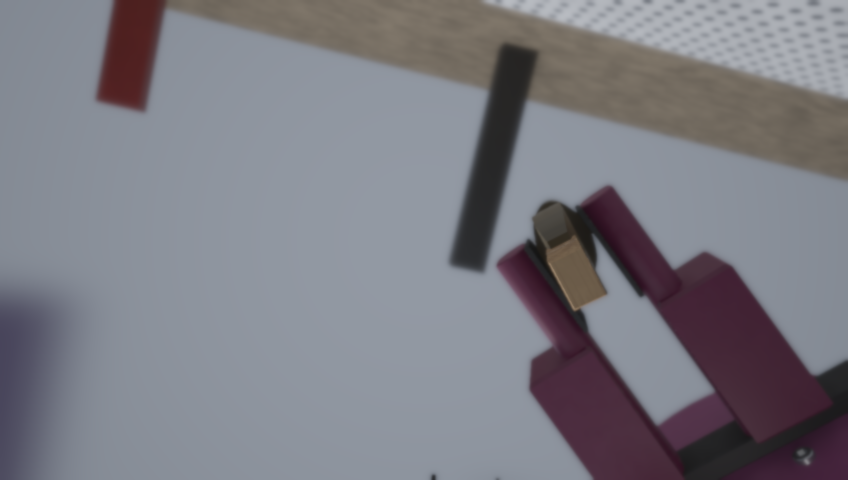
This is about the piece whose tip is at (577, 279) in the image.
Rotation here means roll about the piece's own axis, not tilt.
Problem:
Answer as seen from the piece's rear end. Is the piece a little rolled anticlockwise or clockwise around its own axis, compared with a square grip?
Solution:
anticlockwise
